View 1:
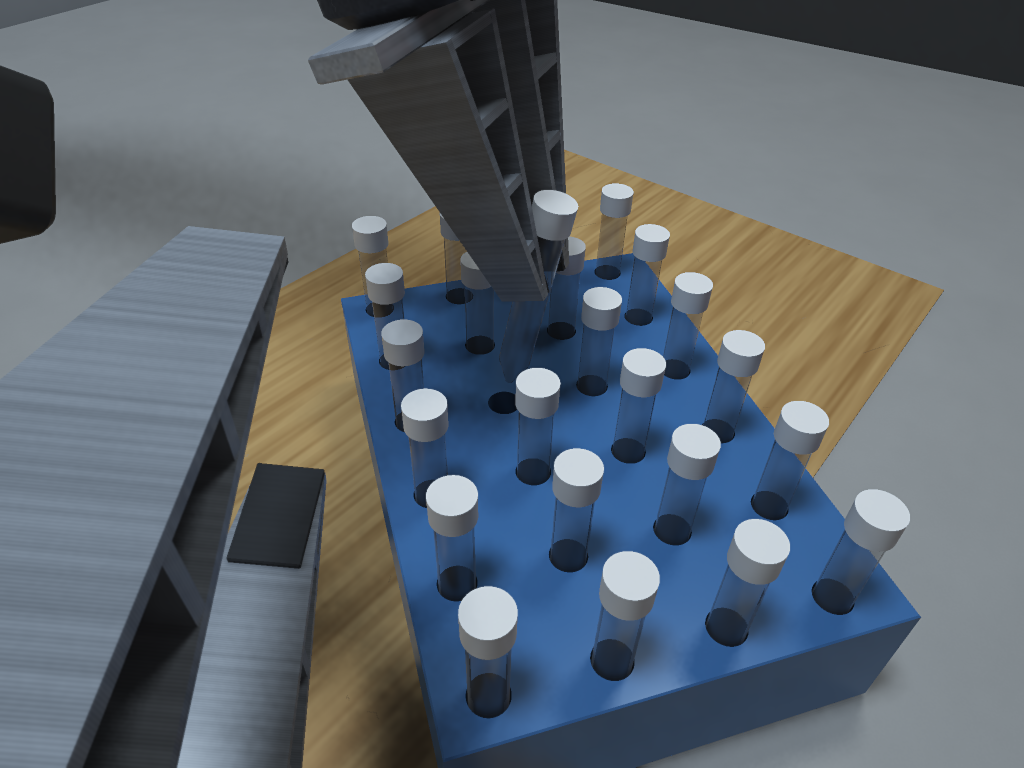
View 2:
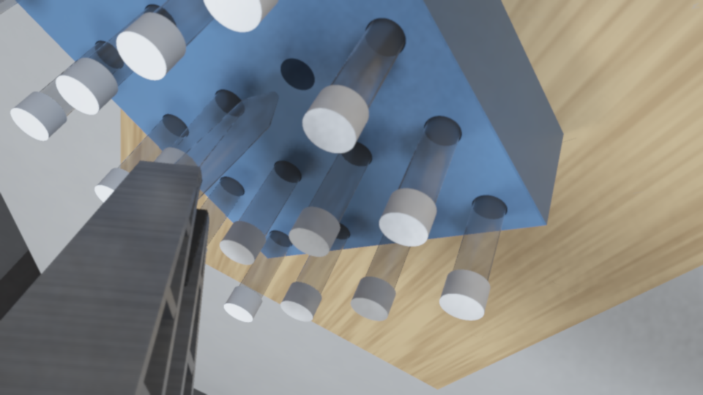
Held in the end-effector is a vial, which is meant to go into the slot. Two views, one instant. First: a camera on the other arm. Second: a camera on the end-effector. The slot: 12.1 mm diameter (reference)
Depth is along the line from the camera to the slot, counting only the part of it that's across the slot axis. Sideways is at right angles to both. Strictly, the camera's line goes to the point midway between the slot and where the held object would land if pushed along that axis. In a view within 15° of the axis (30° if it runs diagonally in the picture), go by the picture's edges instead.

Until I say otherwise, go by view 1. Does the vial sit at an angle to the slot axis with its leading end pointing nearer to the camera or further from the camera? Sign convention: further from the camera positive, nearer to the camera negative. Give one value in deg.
+1

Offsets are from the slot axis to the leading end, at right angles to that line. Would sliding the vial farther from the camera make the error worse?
No

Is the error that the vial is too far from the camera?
No

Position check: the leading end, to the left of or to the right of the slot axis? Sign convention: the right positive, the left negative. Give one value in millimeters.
+1.7

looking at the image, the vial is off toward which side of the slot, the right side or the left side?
the right side

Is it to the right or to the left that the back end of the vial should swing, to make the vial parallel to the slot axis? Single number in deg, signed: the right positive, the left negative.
-10

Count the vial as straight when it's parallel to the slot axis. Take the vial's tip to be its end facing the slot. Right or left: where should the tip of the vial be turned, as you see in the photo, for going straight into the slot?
right
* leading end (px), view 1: (509, 380)
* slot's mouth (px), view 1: (504, 402)
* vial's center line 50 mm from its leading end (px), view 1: (538, 267)
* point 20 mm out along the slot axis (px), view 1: (504, 362)
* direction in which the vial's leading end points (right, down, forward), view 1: [-0.19, 0.71, 0.68]
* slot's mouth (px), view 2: (297, 74)
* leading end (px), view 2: (275, 95)
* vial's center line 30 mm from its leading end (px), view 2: (211, 157)
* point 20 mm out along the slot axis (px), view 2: (269, 113)
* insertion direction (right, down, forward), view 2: [0.36, -0.71, 0.60]
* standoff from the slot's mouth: 12.1 mm
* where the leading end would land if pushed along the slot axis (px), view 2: (292, 72)
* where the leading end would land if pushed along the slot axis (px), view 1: (508, 404)
